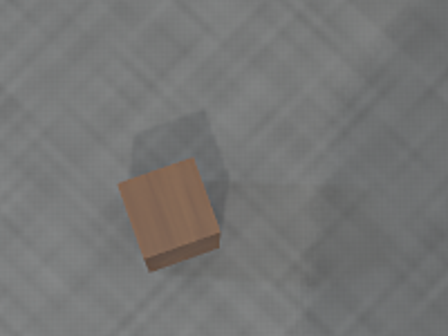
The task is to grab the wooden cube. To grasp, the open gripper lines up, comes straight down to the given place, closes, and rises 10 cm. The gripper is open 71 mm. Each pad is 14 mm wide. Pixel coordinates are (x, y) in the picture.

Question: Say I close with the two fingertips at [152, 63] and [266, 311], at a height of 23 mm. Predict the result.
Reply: The fingers miss it, and close on air.
